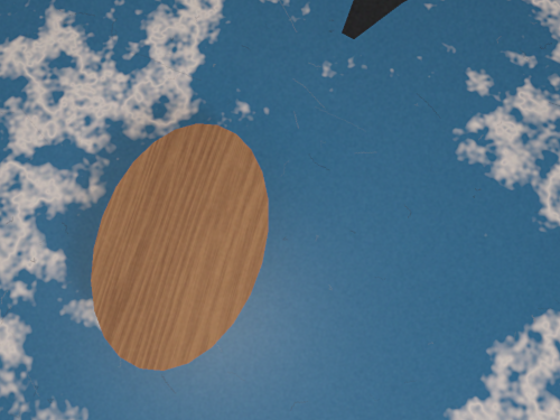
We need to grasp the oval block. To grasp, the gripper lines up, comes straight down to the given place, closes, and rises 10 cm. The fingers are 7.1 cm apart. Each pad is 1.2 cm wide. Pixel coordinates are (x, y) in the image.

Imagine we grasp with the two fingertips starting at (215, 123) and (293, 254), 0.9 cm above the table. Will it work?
No
